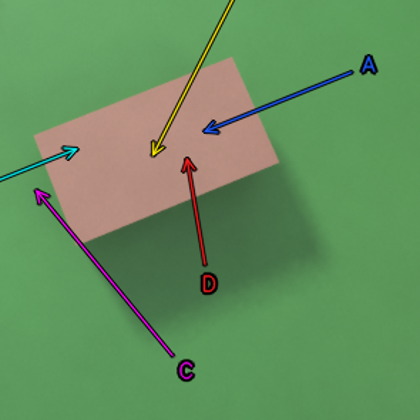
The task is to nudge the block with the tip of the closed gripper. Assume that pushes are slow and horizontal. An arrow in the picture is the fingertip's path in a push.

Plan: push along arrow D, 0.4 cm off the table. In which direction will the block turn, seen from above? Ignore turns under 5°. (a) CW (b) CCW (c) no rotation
b
